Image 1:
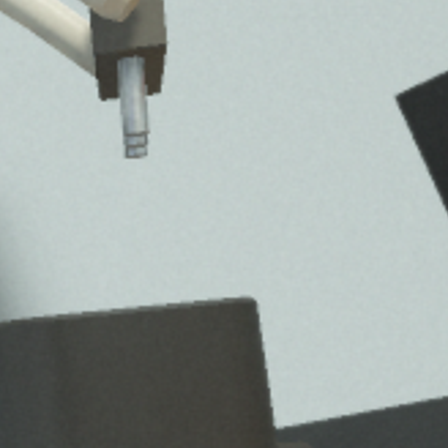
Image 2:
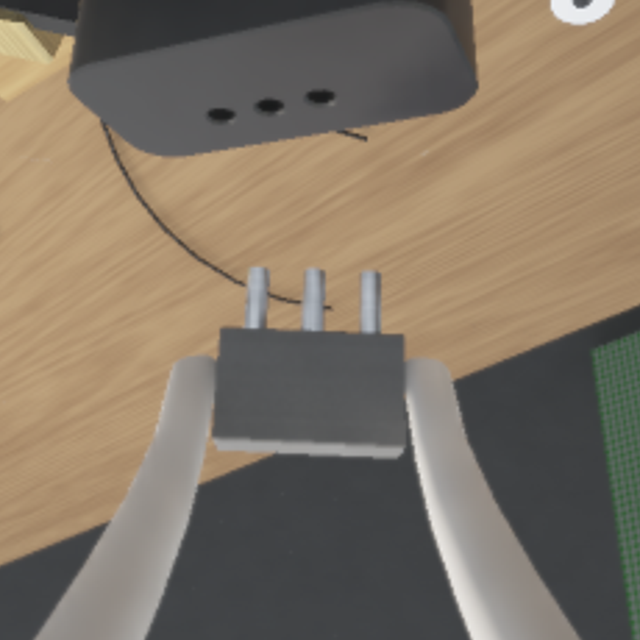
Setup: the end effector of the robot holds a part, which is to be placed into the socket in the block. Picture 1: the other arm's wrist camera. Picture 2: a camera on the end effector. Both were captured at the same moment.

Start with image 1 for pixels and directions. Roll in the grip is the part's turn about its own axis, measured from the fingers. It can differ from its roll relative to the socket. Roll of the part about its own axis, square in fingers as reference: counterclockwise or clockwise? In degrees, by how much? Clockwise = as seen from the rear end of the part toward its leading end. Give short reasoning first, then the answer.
Across its leading end, its midline runs from [125, 147] to [147, 145]
Square in the fingers, that would run from [125, 147] to [147, 145]
So it's rolled about 0°
Final answer: 0°
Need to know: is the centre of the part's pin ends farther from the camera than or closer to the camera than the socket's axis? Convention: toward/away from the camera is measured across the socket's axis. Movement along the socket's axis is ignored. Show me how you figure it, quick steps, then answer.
Image 1: leading end at [136, 146], socket at [97, 318]
Image 2: leading end at [314, 272], socket at [270, 108]
Let g be the gap along the axis, d the offset away from image 1's camera, and s the offset to the right in image 1
s ≈ 7.8 mm
In image 1 it looks 22.4 mm out along the axis: 1.0 g - 0.03 d = 22.4
In image 2 it looks 7.4 mm across the axis (right is positive): 1.0 d + 0.06 s = 7.4
Solving: g = 22.6 mm, d = 6.9 mm
Final answer: Farther
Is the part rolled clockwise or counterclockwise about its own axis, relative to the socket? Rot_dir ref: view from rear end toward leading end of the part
Clockwise
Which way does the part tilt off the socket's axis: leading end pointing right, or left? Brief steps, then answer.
Leading end at [136, 146]
10 mm back along its center line: [129, 73]
If it were straight, that would be at [127, 74]
The difference has a component of 2.8 px right
At about 7.55 px/mm, that's 2.8 / 7.55 = 0.4 mm
Its rear end leans asin(0.4 / 10) = 2° that way, so its leading end points left
Final answer: Left
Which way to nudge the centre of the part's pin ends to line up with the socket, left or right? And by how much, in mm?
7.8 mm left
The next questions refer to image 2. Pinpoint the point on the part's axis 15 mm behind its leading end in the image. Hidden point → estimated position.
[310, 377]
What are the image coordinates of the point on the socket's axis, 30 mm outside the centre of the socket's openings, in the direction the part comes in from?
[261, 303]
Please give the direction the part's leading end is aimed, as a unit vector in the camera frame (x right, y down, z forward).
[0.04, -0.89, 0.45]
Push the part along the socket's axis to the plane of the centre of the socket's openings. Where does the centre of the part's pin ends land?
[317, 133]
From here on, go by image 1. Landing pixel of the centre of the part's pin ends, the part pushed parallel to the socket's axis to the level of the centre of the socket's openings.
[158, 313]
